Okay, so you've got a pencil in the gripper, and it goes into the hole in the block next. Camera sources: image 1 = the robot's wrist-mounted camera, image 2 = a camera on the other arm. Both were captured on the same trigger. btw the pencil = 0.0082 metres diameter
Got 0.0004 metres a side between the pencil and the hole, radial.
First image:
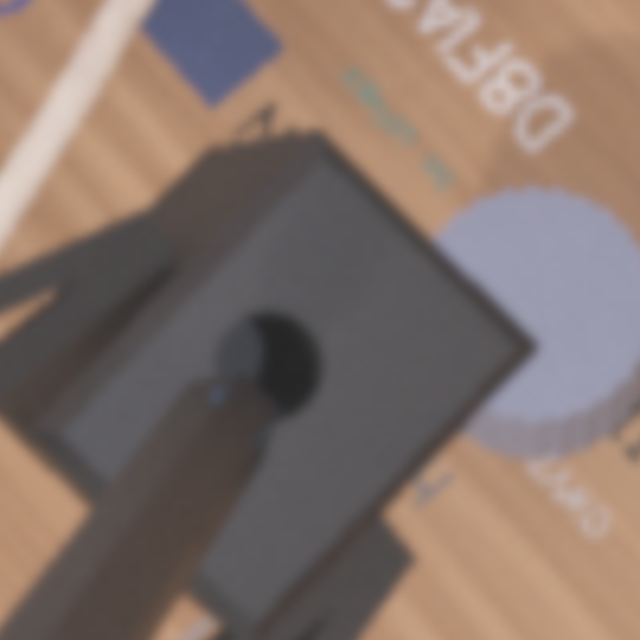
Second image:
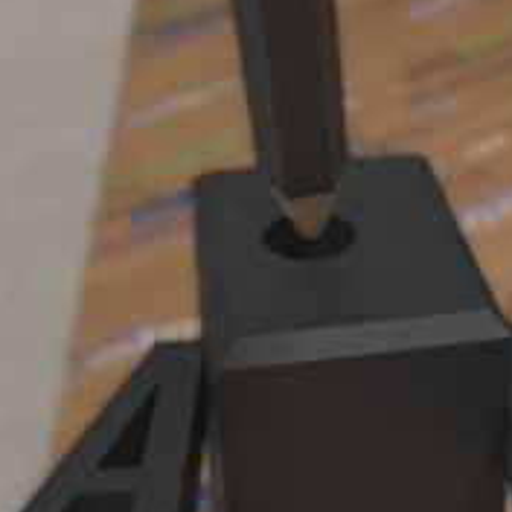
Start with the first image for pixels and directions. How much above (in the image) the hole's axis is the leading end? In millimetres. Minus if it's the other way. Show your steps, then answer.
Leading end at [248, 389], hole at [268, 366]
Gap along the axis ≈ 0.3 mm
Pushed straight in, it lands at [247, 389]
Its miss has a component of 22.5 px down in the image
Scale that way ≈ 12.43 px/mm
Offset = 22.5 / 12.43 = 1.8 mm
=> -1.8

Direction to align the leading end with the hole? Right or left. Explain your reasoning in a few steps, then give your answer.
Leading end at [248, 389], hole at [268, 366]
Gap along the axis ≈ 0.3 mm
Pushed straight in, it lands at [247, 389]
Its miss has a component of 20.6 px left
Scale that way ≈ 12.31 px/mm
Offset = 20.6 / 12.31 = 1.7 mm
=> right

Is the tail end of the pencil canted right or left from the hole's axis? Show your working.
Leading end at [248, 389]
50 mm back along its center line: [135, 553]
If it were straight, that would be at [380, 430]
The difference has a component of 236.5 px left
At about 15.35 px/mm, that's 236.5 / 15.35 = 15.4 mm
Its tail end leans asin(15.4 / 50) = 18° that way, so its leading end points right
=> left

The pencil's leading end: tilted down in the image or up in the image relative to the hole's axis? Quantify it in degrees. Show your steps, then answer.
Leading end at [248, 389]
50 mm back along its center line: [135, 553]
If it were straight, that would be at [380, 430]
The difference has a component of 126.2 px down in the image
At about 15.49 px/mm, that's 126.2 / 15.49 = 8.1 mm
Its tail end leans asin(8.1 / 50) = 9° that way, so its leading end points up in the image
=> up, 9°
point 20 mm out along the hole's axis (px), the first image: [315, 379]
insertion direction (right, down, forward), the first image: [-0.07, -0.01, 1.00]
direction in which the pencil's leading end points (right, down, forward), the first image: [0.24, -0.17, 0.95]
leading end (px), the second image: [313, 246]
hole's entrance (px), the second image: [309, 235]
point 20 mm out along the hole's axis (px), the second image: [304, 41]
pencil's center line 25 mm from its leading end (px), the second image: [290, 51]
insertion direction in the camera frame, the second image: [-0.01, 0.91, 0.41]
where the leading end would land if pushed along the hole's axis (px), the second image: [313, 248]
